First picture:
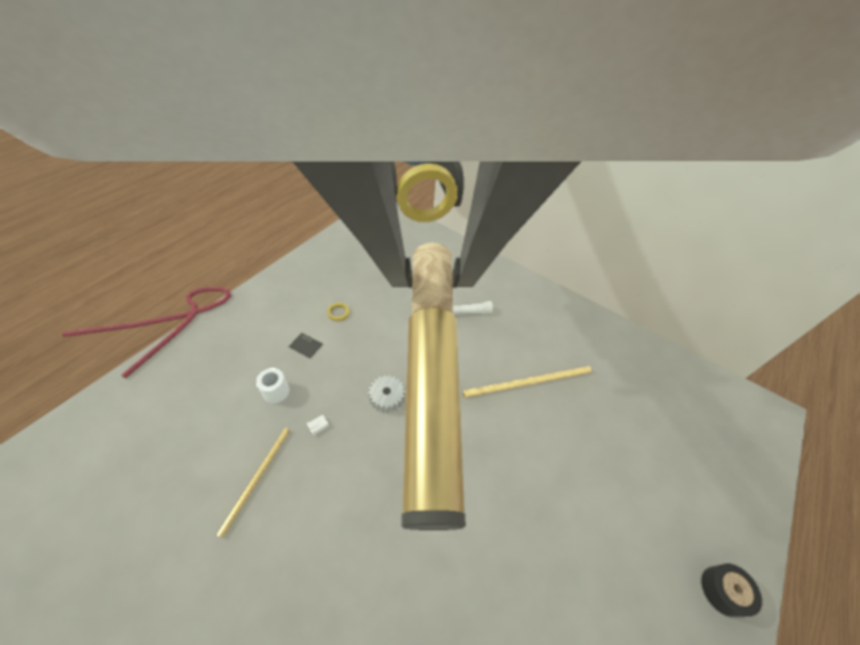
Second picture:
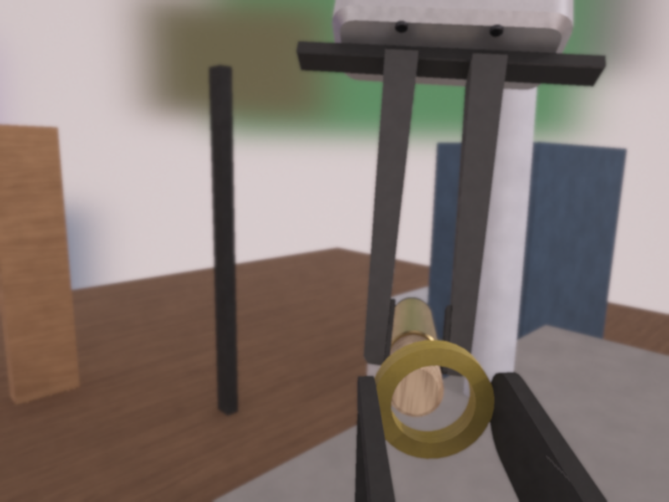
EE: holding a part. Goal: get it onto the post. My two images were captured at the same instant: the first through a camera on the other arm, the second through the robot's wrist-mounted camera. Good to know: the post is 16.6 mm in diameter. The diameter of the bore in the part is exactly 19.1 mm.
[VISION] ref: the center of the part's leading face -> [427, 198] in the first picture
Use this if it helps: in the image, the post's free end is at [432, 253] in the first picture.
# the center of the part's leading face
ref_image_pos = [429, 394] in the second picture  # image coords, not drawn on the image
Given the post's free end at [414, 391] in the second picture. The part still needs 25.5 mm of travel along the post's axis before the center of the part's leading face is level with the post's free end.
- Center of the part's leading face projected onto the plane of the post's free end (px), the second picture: [425, 362]
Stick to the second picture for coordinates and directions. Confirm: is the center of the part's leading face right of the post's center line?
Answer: Yes
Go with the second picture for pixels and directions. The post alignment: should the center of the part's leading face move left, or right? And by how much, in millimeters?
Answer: 3.6 mm left
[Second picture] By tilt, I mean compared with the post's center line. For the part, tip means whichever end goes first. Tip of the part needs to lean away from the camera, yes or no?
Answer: Yes
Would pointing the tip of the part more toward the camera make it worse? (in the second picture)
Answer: Yes
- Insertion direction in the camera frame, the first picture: [0.00, 0.85, -0.53]
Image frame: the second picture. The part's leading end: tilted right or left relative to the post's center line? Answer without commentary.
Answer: Left
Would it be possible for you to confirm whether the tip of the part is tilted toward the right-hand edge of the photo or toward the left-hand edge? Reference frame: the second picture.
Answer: It is tilted toward the left-hand edge.
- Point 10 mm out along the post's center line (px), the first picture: [432, 236]
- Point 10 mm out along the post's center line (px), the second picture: [415, 404]
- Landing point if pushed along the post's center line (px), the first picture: [427, 239]
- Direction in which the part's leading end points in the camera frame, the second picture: [-0.01, -0.21, 0.98]
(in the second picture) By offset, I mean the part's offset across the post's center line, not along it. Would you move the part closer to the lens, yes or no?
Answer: No
